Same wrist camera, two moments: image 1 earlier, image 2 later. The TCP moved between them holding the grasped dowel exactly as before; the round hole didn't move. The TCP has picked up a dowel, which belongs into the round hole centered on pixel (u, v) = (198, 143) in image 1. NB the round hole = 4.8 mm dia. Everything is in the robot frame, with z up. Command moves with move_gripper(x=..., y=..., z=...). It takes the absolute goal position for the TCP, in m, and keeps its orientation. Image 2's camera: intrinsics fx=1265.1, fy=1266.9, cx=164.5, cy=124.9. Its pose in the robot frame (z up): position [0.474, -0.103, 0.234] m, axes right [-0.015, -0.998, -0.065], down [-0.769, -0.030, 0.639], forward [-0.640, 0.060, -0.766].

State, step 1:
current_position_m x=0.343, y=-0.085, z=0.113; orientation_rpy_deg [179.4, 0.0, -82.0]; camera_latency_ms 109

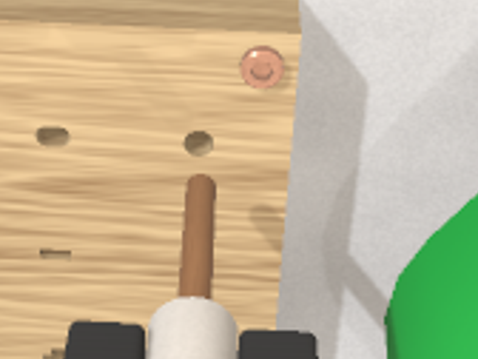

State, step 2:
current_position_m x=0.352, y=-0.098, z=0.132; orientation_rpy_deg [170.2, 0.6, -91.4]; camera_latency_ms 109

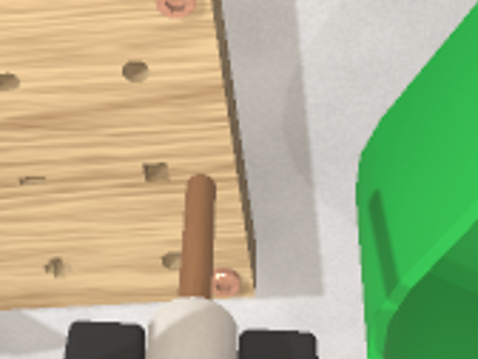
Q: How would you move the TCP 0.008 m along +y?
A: move_gripper(x=0.352, y=-0.090, z=0.132)

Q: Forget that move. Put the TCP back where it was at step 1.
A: move_gripper(x=0.343, y=-0.085, z=0.113)
